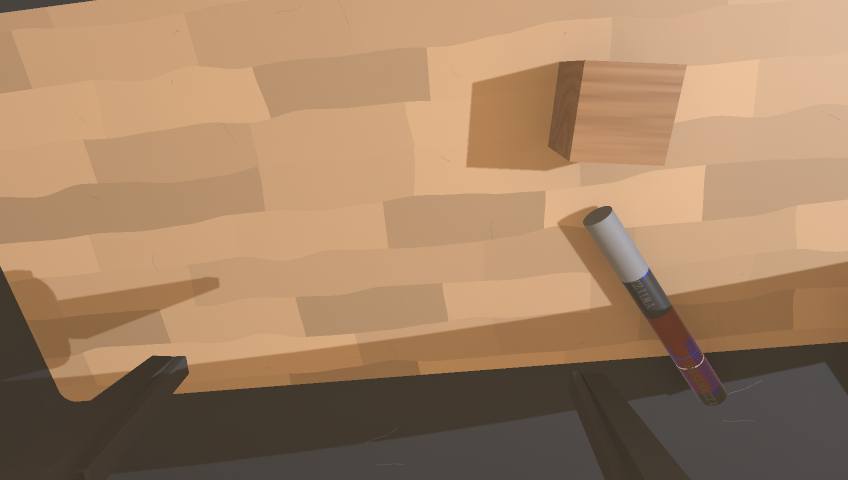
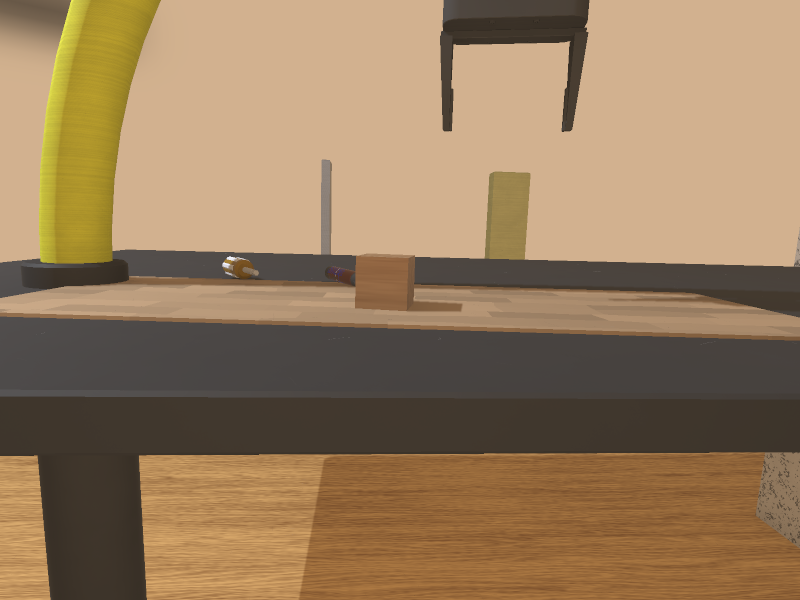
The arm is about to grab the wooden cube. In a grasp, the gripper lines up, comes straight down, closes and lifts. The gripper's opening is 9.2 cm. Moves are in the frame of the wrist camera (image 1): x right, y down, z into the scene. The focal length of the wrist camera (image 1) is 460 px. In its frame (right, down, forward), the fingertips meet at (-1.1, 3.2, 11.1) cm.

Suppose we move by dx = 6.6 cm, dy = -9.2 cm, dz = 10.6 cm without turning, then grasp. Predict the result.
A finger hits the wooden cube on the way in.
